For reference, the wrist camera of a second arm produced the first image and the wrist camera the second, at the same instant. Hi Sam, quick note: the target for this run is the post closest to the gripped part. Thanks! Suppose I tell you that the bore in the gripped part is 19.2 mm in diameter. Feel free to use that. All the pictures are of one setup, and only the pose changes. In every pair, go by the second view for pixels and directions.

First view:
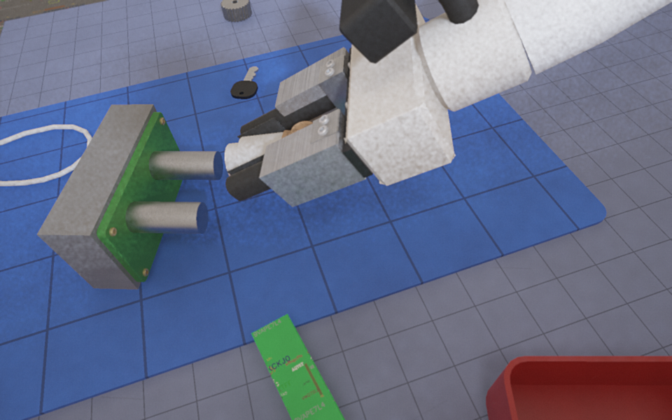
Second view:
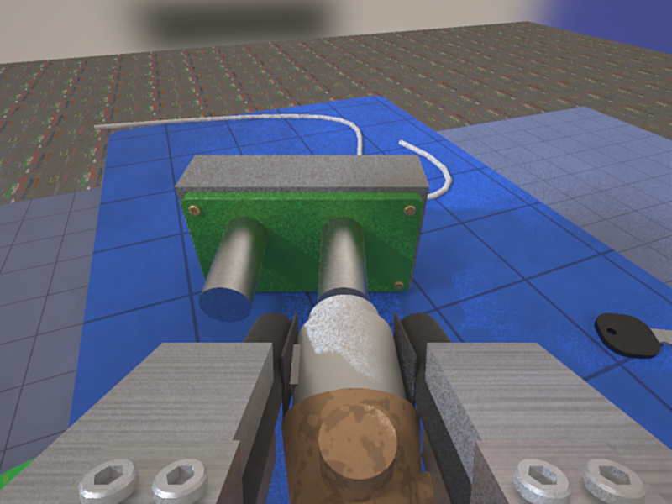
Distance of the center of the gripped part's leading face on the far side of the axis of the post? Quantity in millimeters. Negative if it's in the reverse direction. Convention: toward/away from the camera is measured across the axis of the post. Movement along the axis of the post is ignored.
-3.4

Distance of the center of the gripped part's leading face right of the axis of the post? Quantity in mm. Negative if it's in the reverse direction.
0.1
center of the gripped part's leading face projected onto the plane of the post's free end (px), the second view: (343, 299)
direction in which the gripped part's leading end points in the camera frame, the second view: [-0.03, -0.56, 0.83]

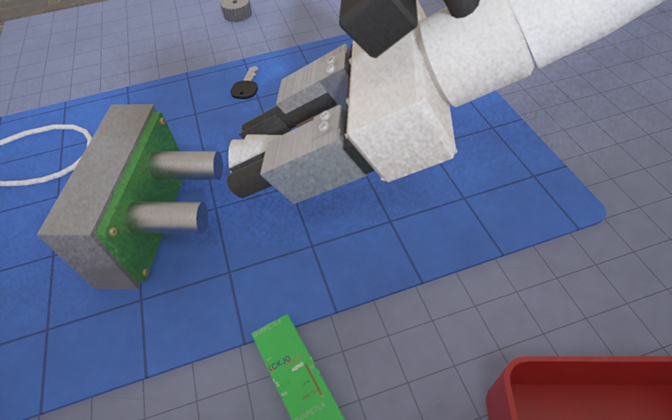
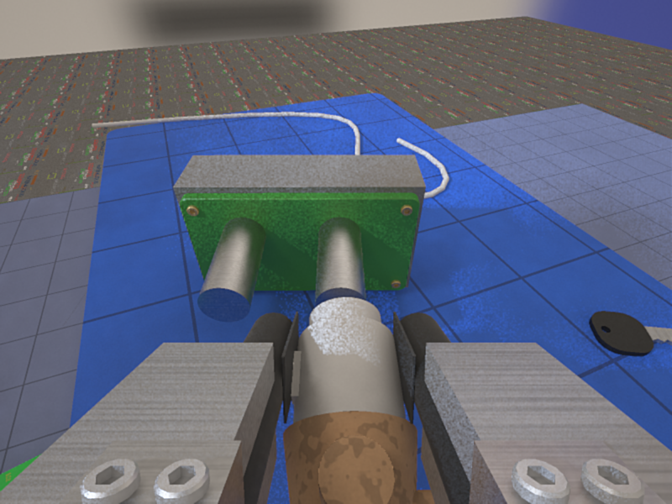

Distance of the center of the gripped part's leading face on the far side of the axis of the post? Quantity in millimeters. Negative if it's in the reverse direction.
-5.7

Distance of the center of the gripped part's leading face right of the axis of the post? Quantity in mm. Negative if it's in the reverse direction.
1.4
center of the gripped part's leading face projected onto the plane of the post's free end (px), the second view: (344, 294)
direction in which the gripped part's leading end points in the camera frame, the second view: [-0.02, -0.69, 0.73]

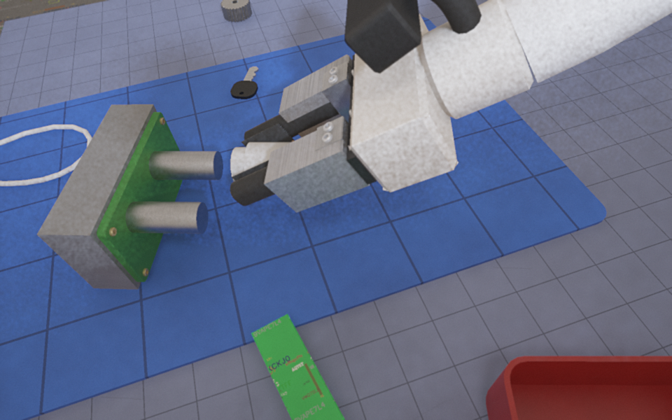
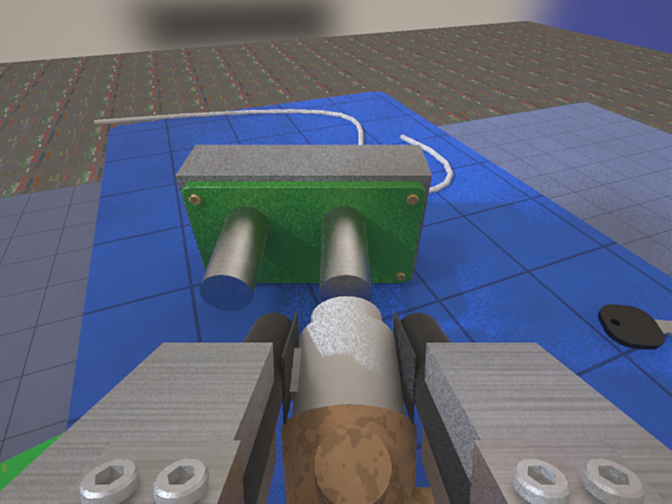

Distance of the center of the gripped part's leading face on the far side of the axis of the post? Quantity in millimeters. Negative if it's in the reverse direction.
0.0

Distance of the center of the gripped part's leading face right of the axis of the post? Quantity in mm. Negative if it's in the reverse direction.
0.0
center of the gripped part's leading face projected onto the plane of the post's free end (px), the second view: (345, 293)
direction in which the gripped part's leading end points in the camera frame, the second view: [0.00, -0.65, 0.76]
